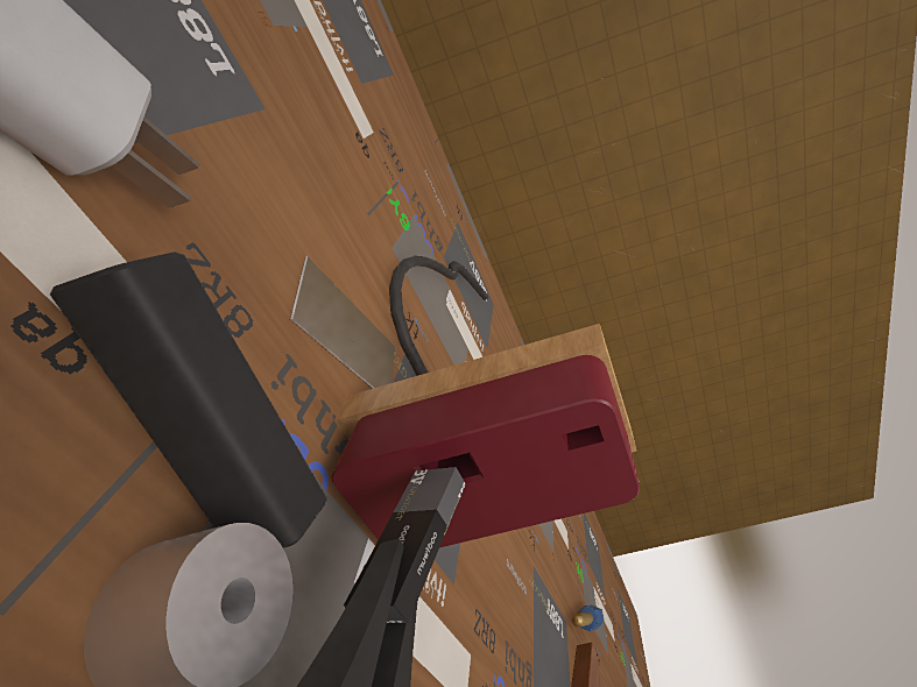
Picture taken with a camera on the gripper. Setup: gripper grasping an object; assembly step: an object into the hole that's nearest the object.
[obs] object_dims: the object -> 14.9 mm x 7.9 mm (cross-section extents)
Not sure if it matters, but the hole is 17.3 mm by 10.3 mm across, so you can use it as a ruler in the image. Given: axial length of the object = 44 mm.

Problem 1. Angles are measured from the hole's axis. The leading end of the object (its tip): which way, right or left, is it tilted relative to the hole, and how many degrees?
Right, 11°

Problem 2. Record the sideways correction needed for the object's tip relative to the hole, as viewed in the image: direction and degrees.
Left, 11°

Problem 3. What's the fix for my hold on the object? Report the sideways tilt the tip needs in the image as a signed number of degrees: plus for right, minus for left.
-11°

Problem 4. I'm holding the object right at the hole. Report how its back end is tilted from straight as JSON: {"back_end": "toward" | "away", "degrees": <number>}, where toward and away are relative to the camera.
{"back_end": "away", "degrees": 5}

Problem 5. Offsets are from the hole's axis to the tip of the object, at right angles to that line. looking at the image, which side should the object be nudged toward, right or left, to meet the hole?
right

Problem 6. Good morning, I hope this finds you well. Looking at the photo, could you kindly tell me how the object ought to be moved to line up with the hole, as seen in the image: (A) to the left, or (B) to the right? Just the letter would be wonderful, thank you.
B

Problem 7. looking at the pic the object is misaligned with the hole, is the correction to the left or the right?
to the right
